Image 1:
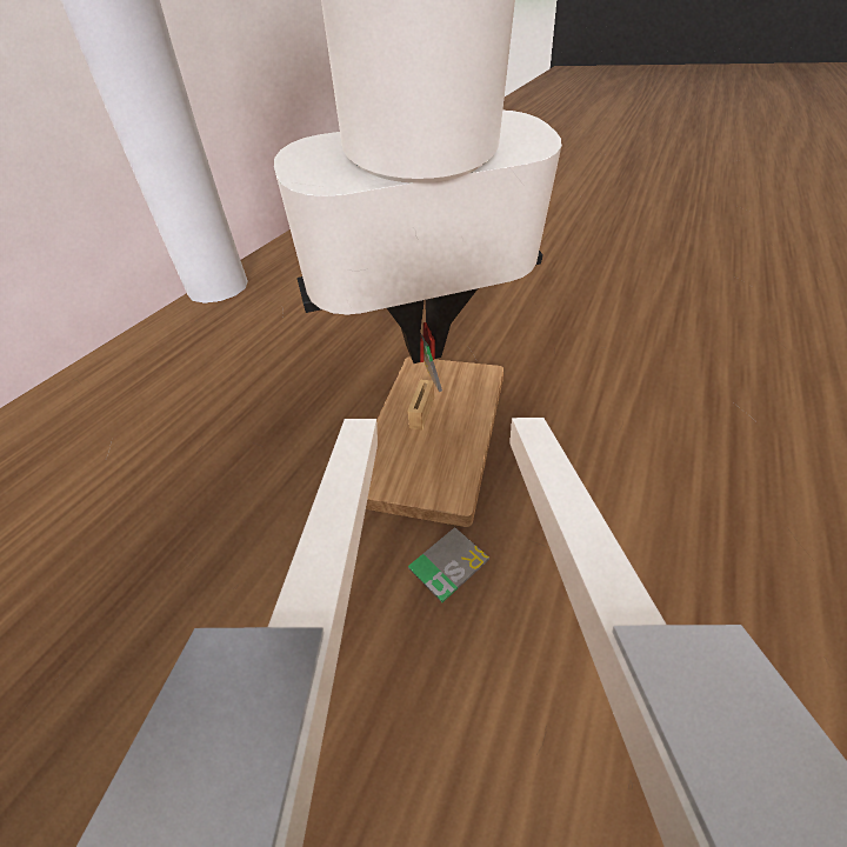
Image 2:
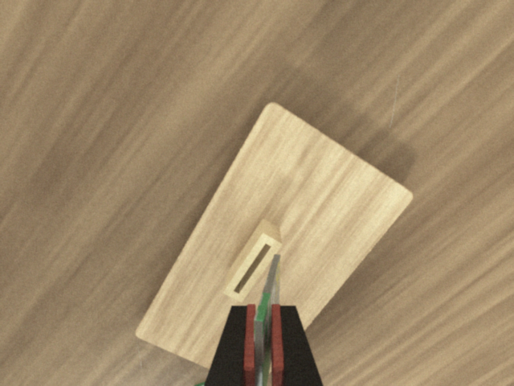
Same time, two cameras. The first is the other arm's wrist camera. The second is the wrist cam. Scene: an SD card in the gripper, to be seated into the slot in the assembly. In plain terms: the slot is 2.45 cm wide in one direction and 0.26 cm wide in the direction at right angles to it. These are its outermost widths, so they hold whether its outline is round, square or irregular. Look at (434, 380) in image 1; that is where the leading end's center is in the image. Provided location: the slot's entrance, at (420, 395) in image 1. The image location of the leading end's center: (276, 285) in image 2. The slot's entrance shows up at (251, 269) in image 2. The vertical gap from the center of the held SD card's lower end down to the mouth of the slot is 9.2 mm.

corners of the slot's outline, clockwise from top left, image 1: (423, 383), (427, 383), (417, 409), (413, 408)
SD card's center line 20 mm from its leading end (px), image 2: (267, 327)
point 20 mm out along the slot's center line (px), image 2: (249, 307)
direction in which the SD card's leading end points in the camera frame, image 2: [0.18, -0.22, 0.96]
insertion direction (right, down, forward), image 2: [0.00, -0.29, 0.96]
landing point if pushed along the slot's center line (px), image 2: (275, 270)
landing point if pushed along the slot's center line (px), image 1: (435, 392)
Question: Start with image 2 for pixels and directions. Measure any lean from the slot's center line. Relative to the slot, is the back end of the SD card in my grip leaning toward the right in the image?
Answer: No
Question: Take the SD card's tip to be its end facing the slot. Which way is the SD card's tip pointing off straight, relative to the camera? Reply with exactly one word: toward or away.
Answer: away
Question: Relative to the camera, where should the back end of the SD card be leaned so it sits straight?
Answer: Away from the camera
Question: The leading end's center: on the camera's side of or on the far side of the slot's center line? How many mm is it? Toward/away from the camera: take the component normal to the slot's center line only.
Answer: 0.5 mm to the far side
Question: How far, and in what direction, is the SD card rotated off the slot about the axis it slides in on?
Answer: 31.4 degrees counterclockwise
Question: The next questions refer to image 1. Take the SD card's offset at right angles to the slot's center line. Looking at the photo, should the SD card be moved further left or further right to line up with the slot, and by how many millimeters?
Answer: Further left, 9.0 mm
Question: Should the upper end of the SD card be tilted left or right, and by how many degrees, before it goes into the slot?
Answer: Right, 11.3 degrees
